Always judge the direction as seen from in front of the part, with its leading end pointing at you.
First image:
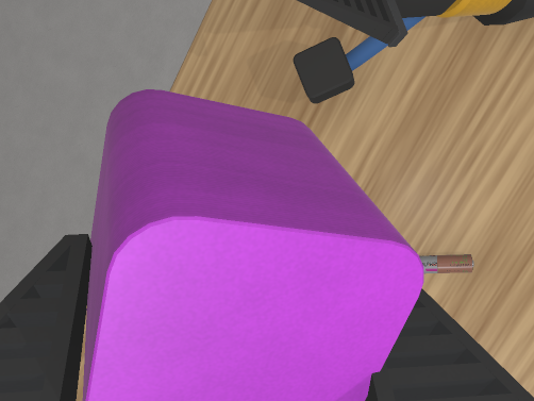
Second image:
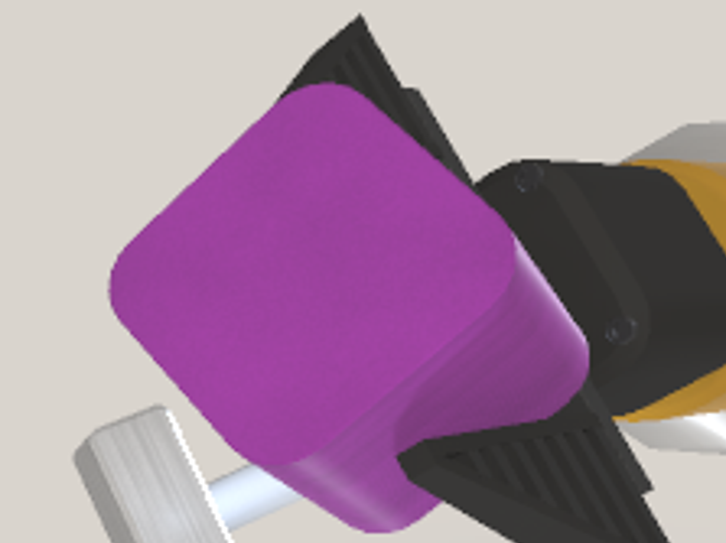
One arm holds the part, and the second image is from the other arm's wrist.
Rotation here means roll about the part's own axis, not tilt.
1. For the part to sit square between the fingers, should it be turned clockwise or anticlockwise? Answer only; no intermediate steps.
clockwise

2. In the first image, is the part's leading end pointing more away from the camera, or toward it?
away
